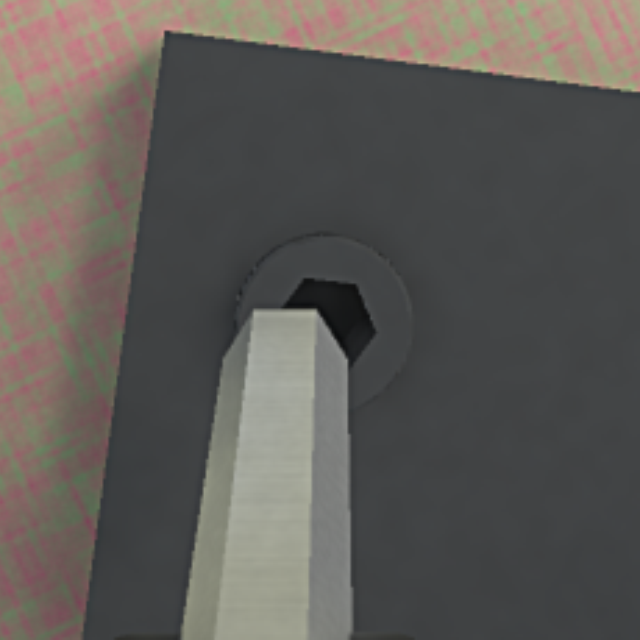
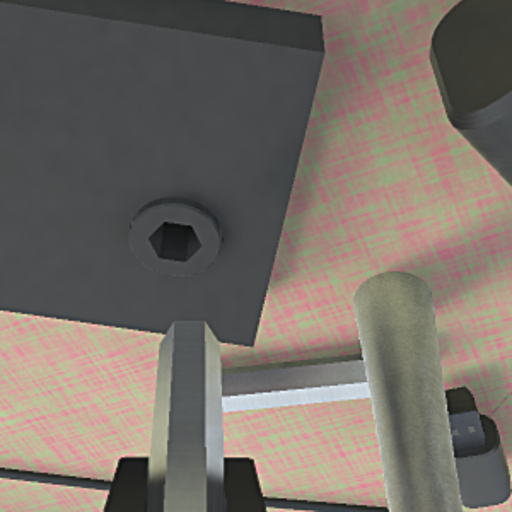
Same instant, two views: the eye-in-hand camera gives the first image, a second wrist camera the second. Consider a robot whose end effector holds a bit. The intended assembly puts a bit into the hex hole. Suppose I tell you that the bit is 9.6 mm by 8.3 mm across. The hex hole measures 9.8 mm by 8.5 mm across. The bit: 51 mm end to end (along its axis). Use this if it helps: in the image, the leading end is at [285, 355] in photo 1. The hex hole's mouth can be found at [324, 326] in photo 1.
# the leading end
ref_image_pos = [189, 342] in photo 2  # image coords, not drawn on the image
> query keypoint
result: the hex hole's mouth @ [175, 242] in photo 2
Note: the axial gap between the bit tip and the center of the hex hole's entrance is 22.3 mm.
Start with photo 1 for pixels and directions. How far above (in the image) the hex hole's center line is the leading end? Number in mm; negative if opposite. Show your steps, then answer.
Leading end at [285, 355], hex hole at [324, 326]
Gap along the axis ≈ 22.3 mm
Pushed straight in, it lands at [278, 303]
Its miss has a component of 24.0 px up in the image
Scale that way ≈ 10.87 px/mm
Offset = 24.0 / 10.87 = 2.2 mm
Answer: +2.2
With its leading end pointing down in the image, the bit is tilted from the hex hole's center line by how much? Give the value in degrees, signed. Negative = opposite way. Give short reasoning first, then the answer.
Leading end at [285, 355]
30 mm back along its center line: [268, 604]
If it were straight, that would be at [301, 469]
The difference has a component of 141.6 px down in the image
At about 17.65 px/mm, that's 141.6 / 17.65 = 8.0 mm
Its tail end leans asin(8.0 / 30) = 15° that way, so its leading end points up in the image
Answer: -15
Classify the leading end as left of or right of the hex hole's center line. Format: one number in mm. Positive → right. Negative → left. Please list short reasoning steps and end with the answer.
Leading end at [285, 355], hex hole at [324, 326]
Gap along the axis ≈ 22.3 mm
Pushed straight in, it lands at [278, 303]
Its miss has a component of 46.5 px left
Scale that way ≈ 10.77 px/mm
Offset = 46.5 / 10.77 = 4.3 mm
Answer: -4.3
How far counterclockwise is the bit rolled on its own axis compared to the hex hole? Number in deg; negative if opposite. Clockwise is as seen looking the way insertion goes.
+8
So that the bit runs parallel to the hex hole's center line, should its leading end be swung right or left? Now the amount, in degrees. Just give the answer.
Left, 3°
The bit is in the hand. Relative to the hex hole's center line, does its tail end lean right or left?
Left
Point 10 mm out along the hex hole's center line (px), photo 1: [331, 349]
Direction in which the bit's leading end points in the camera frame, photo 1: [0.00, -0.23, 0.97]
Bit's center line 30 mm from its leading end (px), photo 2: [186, 459]
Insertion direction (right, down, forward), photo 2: [0.06, -0.58, 0.81]
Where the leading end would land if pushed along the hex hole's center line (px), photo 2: [199, 253]
